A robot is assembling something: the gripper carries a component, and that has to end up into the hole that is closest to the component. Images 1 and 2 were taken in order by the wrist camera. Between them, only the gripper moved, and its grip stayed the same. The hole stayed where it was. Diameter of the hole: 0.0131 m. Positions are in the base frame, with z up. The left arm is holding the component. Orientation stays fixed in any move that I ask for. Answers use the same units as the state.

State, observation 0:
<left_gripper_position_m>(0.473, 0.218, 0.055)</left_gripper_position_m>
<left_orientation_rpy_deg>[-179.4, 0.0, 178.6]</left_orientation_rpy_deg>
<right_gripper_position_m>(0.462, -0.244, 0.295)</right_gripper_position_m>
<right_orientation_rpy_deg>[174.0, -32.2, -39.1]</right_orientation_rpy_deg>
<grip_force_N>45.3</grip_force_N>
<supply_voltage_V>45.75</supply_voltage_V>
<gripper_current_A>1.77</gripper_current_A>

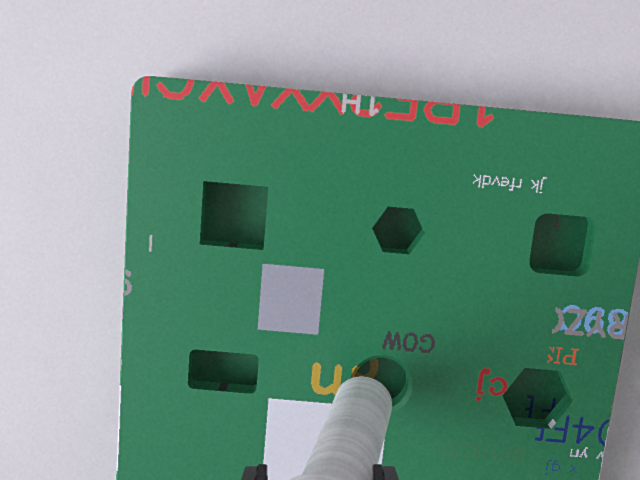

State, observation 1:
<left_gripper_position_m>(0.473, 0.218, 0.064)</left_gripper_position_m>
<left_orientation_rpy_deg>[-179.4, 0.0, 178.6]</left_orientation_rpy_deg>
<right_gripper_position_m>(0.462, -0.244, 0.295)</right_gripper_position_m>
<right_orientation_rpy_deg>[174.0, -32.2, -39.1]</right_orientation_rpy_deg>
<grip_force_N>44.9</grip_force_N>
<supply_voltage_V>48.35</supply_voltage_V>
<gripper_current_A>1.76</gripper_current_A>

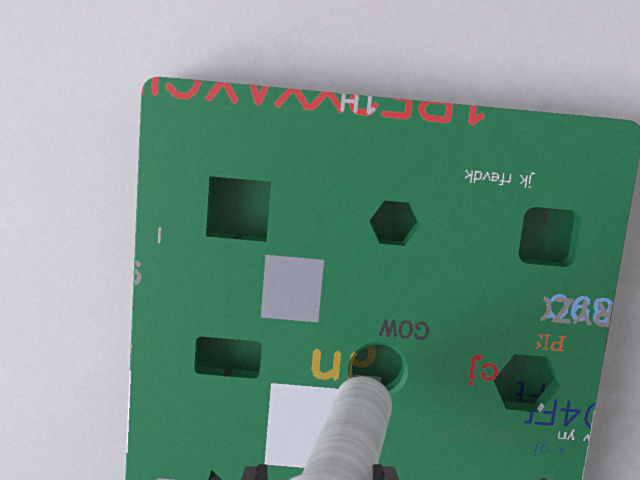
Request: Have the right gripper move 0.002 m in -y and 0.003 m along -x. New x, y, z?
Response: (0.459, -0.246, 0.295)
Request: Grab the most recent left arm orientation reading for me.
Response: [-179.4, 0.0, 178.6]
